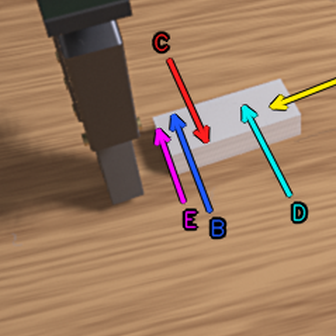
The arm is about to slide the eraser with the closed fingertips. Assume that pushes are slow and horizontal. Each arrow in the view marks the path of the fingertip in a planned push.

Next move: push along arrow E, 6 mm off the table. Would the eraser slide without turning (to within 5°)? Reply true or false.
false

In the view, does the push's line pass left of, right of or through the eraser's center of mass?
Left of it

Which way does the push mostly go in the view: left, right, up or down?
up

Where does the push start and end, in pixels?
From (183, 201) to (158, 131)
